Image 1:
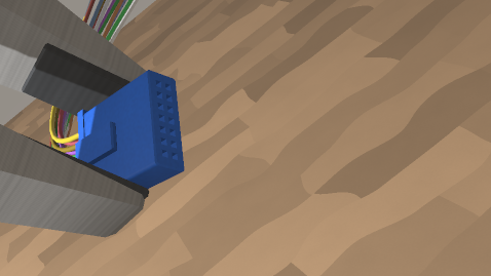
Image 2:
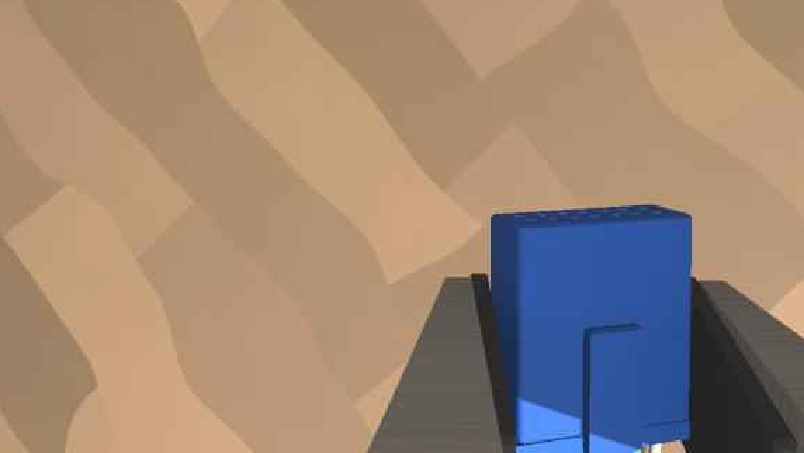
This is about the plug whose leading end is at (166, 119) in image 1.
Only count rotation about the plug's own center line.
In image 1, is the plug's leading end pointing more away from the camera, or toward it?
Toward
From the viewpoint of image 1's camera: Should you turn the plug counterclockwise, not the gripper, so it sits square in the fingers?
No
